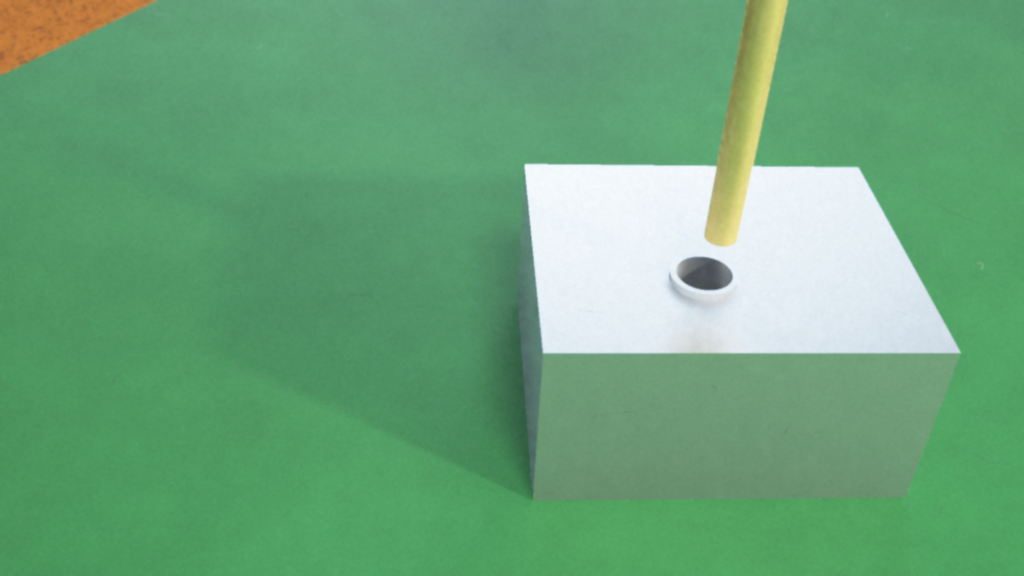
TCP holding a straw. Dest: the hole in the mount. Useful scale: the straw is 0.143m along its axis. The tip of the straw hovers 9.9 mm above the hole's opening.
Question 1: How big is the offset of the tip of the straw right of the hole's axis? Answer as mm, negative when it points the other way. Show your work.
Lower end at (720, 236), hole at (704, 273)
Gap along the axis ≈ 9.9 mm
Pushed straight in, it lands at (713, 274)
Its miss has a component of 9.2 px right
Scale that way ≈ 4.79 px/mm
Offset = 9.2 / 4.79 = 1.9 mm
Answer: 1.9

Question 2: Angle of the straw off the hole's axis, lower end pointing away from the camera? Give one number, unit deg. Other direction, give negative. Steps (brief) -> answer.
Lower end at (720, 236)
30 mm back along its center line: (745, 109)
If it were straight, that would be at (744, 107)
The difference has a component of 2.0 px towards the camera
At about 2.47 px/mm, that's 2.0 / 2.47 = 0.8 mm
Its back end leans asin(0.8 / 30) = 2° that way, so its lower end points away from the camera
Answer: 2

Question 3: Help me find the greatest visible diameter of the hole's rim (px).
57

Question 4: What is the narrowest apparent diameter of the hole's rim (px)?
33

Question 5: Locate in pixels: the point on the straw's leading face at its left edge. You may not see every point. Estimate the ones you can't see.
(703, 233)

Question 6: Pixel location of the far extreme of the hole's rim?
(707, 257)

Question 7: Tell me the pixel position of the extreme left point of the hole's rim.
(676, 268)

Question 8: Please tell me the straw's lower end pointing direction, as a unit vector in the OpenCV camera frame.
[-0.04, 0.77, 0.63]

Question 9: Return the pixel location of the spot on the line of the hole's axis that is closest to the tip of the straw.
(711, 235)
